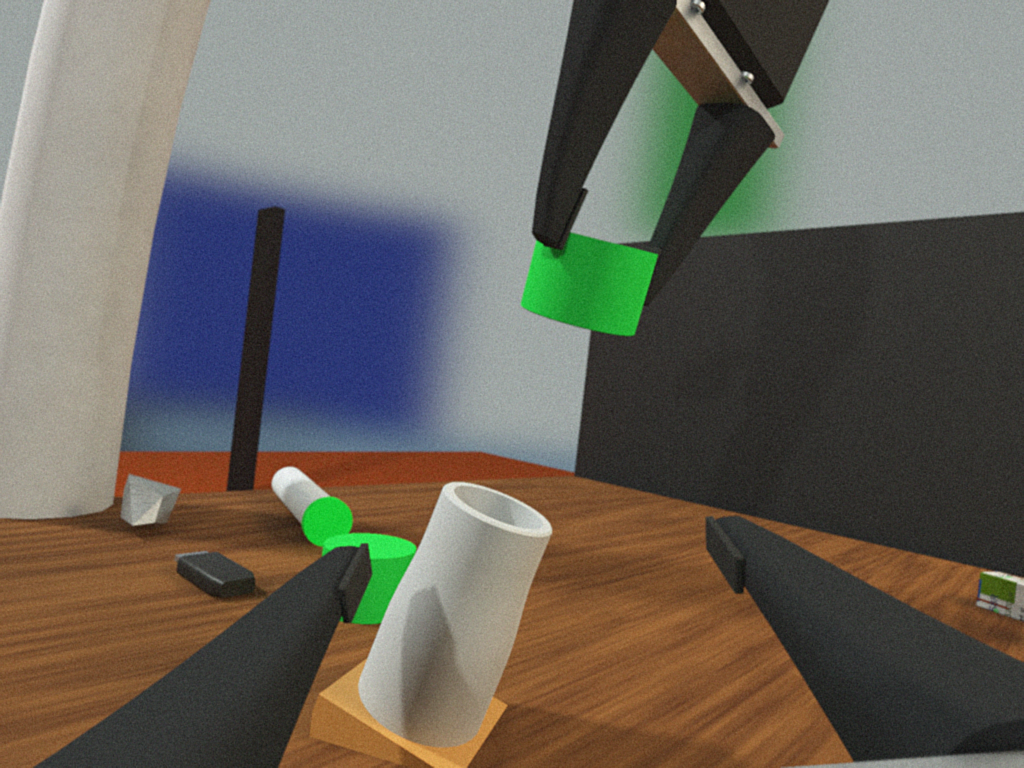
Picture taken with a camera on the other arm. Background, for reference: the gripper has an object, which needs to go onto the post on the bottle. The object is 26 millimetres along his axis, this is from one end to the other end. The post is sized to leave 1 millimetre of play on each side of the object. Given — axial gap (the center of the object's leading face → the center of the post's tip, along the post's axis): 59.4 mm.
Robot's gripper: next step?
Swing the object's tail end 7 deg to the right and 10 deg further from the camera, pivoting on its leading end. Move the object 1 mm to the left and 33 mm nearer to the camera. Then guide it straight on.

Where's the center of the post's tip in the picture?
(498, 506)

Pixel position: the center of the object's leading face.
(577, 319)

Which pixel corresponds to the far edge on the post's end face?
(503, 494)

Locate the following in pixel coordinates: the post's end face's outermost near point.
(492, 521)

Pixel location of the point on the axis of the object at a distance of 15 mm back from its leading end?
(589, 274)

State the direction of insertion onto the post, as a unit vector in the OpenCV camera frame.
[-0.37, 0.93, 0.08]

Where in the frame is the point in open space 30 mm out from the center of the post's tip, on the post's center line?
(537, 409)

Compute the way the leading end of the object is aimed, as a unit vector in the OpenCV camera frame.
[-0.24, 0.94, 0.23]

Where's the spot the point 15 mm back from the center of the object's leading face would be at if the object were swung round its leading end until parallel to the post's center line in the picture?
(594, 276)

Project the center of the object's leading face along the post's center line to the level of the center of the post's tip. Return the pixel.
(510, 483)

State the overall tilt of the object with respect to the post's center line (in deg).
12
